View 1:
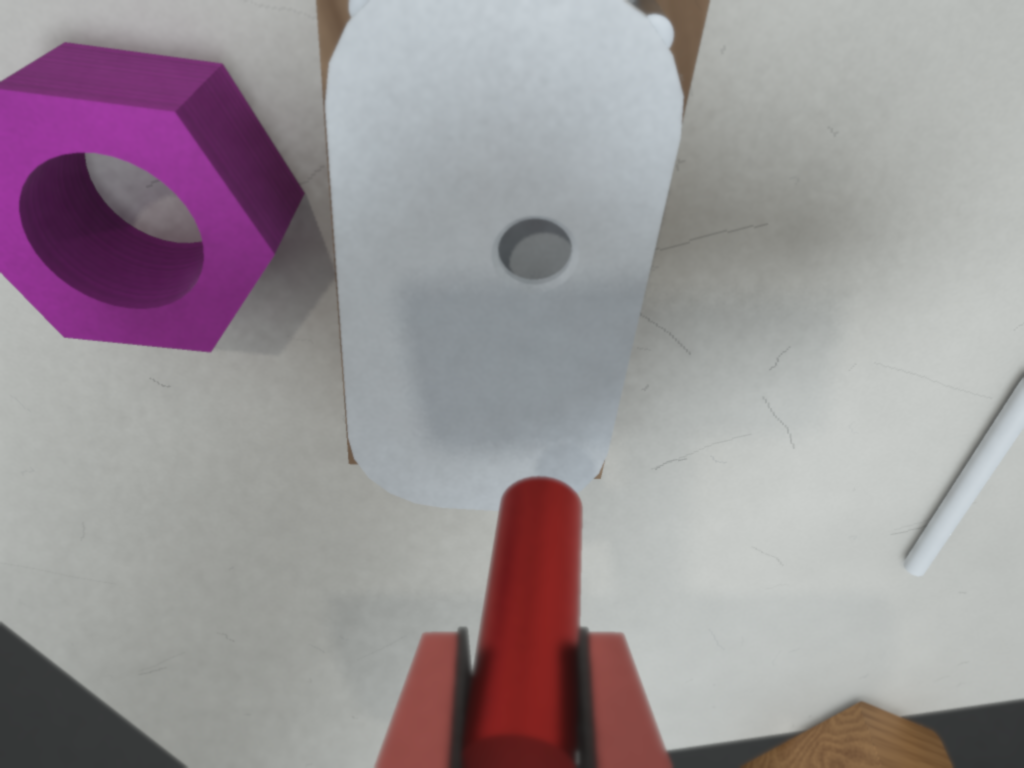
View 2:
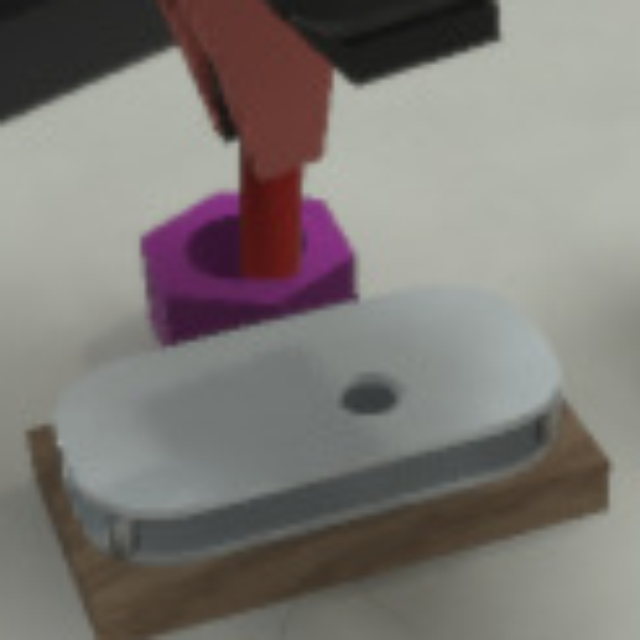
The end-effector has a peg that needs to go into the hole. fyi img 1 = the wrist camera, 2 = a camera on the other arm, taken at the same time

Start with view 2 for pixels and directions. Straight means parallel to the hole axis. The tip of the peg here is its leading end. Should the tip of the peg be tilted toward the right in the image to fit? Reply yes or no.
yes

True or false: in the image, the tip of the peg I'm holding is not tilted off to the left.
False

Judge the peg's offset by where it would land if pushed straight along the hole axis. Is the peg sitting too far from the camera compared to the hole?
No

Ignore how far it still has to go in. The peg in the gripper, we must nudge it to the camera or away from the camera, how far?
Away from the camera, 6.7 mm.

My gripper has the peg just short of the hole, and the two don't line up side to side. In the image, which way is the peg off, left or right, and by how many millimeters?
Left, 15.4 mm

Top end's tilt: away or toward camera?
away

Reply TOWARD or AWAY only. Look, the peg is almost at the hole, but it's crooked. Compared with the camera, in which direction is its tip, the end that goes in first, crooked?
TOWARD
